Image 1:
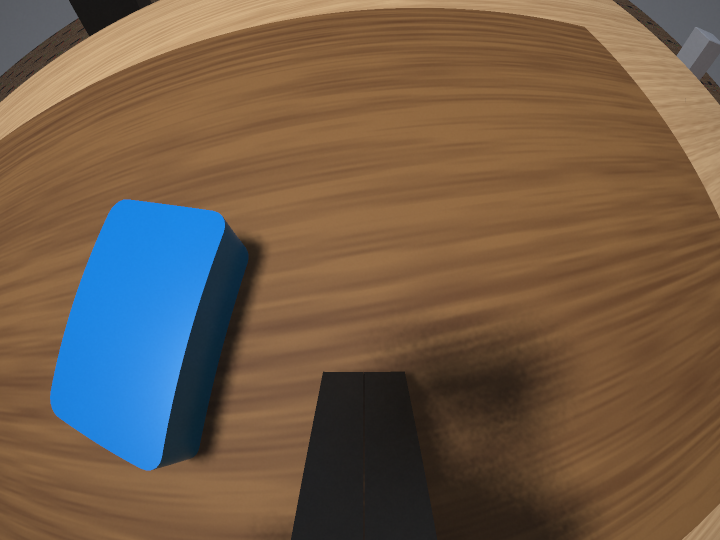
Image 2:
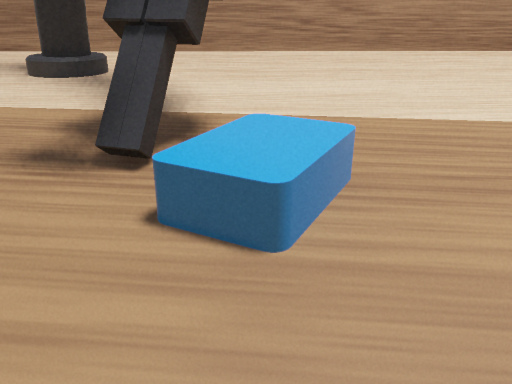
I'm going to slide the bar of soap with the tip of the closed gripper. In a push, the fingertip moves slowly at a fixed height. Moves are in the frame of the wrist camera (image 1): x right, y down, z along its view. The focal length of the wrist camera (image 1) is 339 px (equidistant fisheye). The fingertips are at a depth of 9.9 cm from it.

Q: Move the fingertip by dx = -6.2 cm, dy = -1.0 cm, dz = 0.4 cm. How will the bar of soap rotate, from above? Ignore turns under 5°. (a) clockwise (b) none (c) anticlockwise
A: b

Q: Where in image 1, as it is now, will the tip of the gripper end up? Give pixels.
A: [184, 347]

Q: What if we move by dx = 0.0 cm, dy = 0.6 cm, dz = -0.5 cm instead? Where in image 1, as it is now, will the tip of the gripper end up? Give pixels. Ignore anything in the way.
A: [364, 413]

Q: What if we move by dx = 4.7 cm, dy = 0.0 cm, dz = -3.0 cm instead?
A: [555, 416]

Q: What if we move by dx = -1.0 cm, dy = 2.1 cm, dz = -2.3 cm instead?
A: [326, 489]
